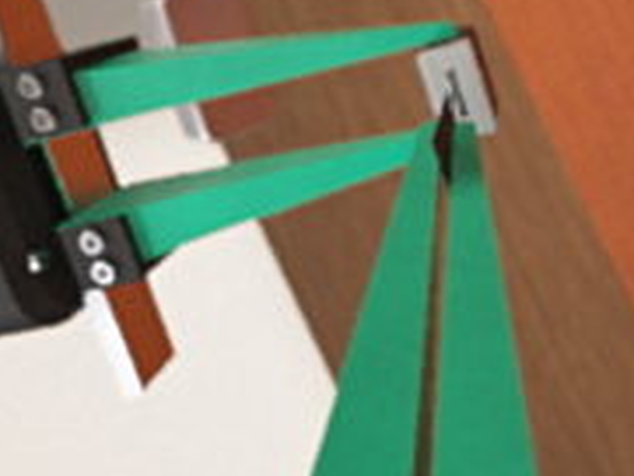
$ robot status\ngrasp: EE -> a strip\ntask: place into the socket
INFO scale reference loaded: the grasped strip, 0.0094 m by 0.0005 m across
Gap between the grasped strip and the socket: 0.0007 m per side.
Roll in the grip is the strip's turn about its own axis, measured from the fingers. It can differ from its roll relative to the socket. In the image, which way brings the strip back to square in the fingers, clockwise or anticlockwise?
clockwise
